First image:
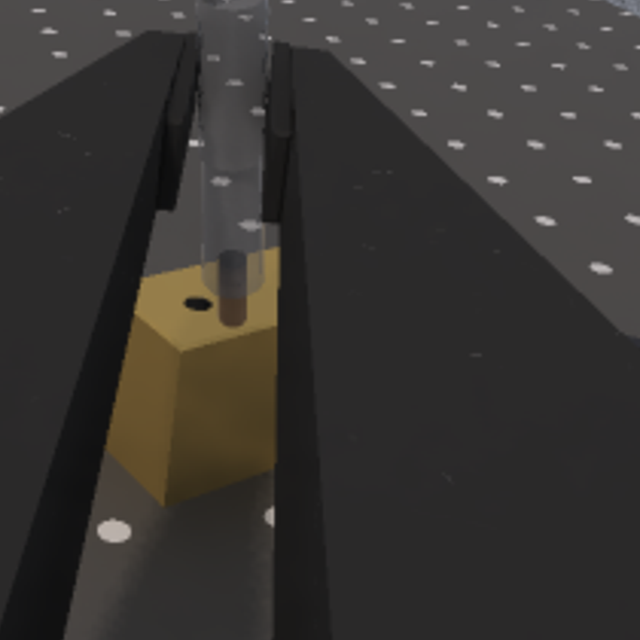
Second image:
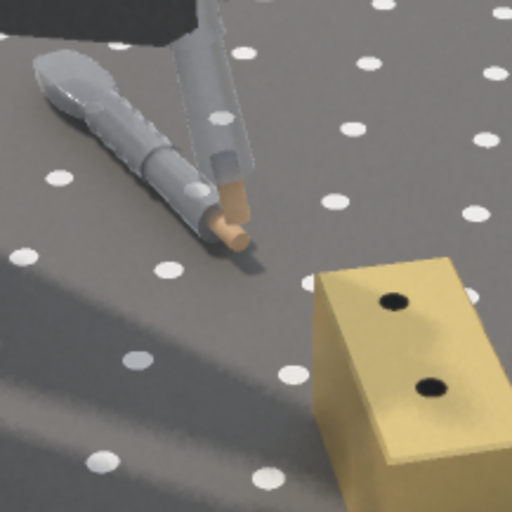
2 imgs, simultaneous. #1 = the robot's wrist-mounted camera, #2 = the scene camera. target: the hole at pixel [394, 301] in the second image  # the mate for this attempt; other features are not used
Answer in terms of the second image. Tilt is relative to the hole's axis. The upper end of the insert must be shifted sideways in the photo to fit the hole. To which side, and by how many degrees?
Right, 12.2°
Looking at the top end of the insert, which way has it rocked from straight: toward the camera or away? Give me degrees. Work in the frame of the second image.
Away from the camera, 12.2°
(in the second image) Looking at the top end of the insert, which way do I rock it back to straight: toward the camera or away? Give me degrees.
Toward the camera, 12.2°
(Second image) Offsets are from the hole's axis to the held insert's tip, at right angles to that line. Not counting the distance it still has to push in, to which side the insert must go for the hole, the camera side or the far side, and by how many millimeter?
To the camera side, 5 mm.
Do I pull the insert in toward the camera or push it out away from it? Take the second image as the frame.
Pull it in toward the camera, 5 mm.
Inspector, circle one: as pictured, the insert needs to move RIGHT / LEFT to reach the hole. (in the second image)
Right
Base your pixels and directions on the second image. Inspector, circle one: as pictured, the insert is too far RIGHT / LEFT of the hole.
Left
